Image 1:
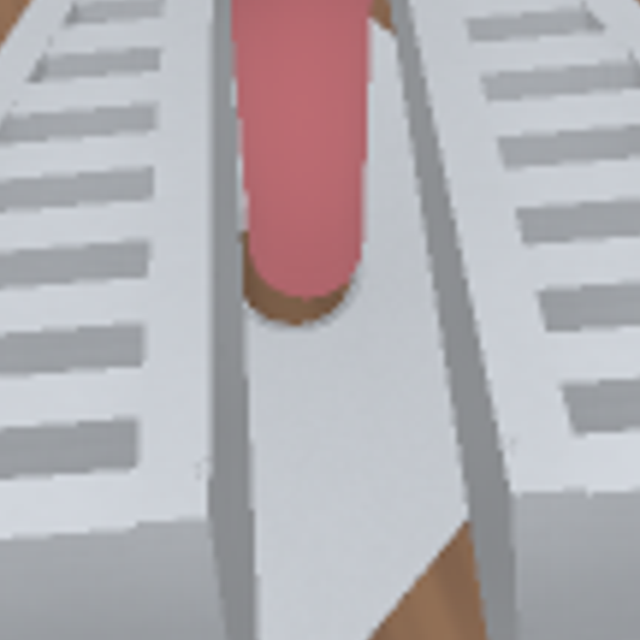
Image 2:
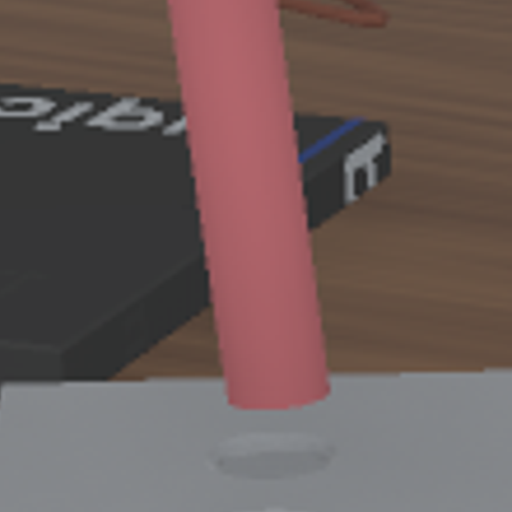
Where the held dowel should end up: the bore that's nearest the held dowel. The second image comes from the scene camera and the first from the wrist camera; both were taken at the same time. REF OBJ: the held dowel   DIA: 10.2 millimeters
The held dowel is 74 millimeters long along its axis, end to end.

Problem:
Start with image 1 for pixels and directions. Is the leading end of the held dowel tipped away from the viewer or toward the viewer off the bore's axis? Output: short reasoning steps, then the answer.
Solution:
If it were straight, the held dowel would be seen about 18° from end-on
It's seen about 23° from end-on
Its rear end leans 23 - 18 = 5° away from the viewer, so its leading end points toward the viewer
Answer: Toward

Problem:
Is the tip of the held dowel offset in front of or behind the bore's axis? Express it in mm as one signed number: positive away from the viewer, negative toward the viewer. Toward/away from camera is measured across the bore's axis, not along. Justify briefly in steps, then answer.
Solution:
Image 1: leading end at (305, 242), bore at (293, 260)
Image 2: leading end at (279, 395), bore at (272, 454)
Let g be the gap along the axis, d the offset away from image 1's camera, and s the offset to the right in image 1
s ≈ 1.2 mm
In image 1 it looks 1.5 mm out along the axis: 0.3 g + 0.95 d - 0.01 s = 1.5
In image 2 it looks 5.9 mm out along the axis: 0.93 g + 0.27 d + 0.24 s = 5.9
Solving: g = 6.1 mm, d = -0.3 mm
Answer: -0.3
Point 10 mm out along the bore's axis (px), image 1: (291, 224)
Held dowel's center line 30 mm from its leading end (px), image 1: (302, 81)
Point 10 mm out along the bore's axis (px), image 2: (264, 361)
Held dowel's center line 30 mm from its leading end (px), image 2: (236, 98)
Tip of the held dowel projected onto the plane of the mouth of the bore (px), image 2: (283, 452)
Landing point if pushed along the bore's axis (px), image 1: (306, 263)

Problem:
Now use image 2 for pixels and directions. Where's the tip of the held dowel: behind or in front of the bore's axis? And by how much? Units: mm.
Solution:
Behind, 0.5 mm

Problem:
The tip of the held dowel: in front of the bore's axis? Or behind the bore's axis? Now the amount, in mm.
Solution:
Behind, 0.5 mm
